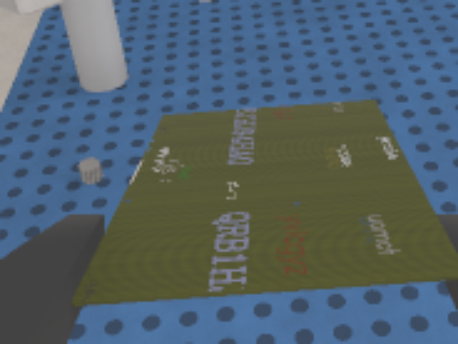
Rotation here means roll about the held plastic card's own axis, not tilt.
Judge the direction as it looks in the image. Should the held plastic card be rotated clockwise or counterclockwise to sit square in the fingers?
Clockwise
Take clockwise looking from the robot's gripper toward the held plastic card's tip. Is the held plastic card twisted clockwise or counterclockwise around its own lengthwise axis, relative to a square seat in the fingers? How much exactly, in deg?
4 degrees counterclockwise
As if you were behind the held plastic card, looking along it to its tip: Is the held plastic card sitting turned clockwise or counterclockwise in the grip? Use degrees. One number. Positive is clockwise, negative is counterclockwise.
-4
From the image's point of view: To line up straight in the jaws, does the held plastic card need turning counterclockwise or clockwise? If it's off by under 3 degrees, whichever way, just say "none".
Clockwise
